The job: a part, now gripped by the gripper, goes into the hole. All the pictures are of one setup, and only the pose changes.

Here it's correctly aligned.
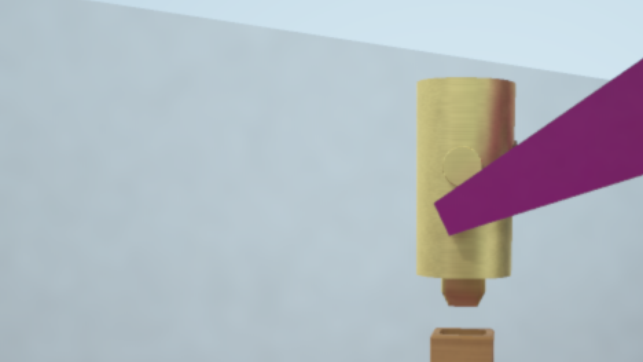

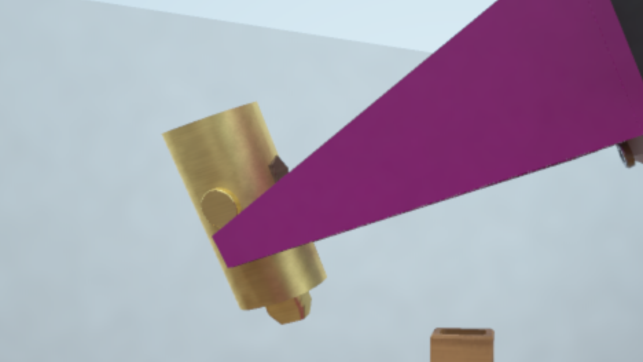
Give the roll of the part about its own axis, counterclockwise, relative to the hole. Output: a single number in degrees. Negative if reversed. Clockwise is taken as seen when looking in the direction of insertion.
-11
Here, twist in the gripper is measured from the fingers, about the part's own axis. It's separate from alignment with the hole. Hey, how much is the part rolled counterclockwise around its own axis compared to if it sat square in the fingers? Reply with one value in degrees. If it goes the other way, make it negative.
-13
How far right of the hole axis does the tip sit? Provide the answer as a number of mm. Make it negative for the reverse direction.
-27.3
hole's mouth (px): (463, 331)

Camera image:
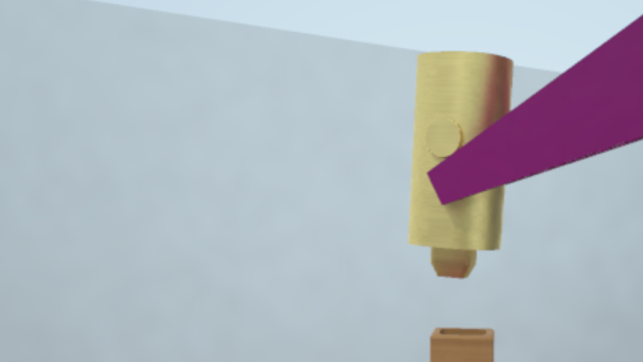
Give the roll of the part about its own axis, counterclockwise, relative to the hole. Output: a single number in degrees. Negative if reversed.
-17
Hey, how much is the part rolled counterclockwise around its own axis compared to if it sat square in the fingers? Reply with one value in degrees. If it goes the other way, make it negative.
-17
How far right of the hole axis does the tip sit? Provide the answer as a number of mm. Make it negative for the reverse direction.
-1.8
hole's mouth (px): (463, 331)

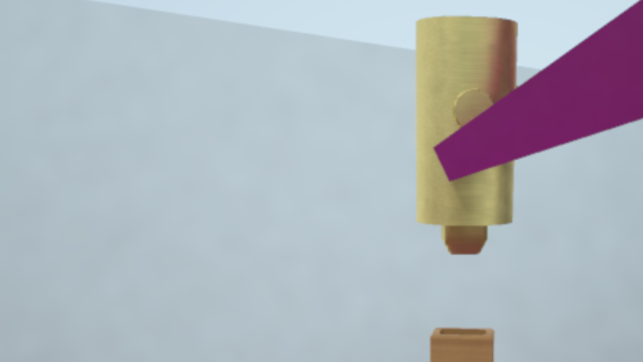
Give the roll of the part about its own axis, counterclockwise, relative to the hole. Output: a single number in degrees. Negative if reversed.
12
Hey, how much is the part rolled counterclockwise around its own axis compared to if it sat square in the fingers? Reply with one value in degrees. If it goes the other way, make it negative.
12
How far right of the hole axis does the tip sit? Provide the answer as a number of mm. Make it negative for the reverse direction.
0.0
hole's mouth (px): (463, 331)

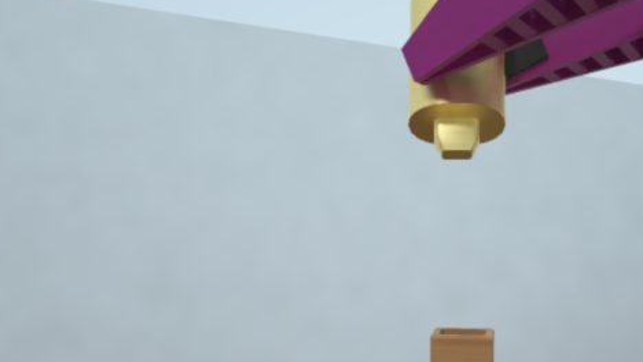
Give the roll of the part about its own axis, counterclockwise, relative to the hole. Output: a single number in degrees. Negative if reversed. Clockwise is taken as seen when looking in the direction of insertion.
3
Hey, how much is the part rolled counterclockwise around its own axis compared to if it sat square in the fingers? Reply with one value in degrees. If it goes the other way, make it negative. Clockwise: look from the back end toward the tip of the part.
24
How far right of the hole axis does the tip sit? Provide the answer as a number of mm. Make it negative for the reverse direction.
-1.3
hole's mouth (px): (463, 331)
